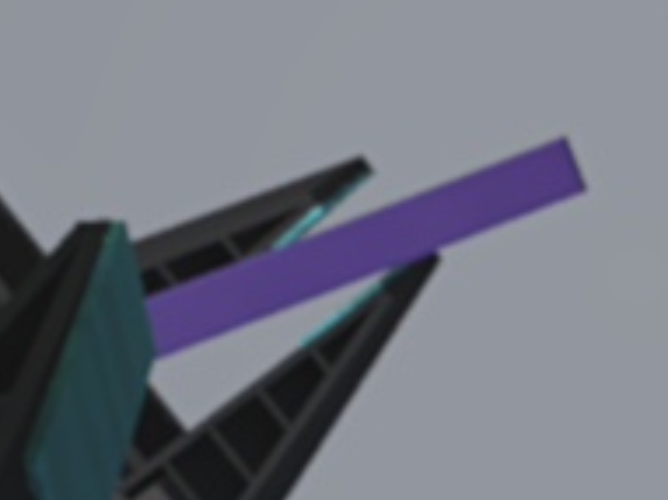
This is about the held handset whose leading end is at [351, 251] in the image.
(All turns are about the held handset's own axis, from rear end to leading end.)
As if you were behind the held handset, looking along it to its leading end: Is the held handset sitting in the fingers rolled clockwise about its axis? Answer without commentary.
no
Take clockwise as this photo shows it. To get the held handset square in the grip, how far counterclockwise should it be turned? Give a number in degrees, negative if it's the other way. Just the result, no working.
16.1
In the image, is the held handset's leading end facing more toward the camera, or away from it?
toward
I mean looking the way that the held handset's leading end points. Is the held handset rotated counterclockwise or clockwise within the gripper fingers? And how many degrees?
16.1 degrees counterclockwise
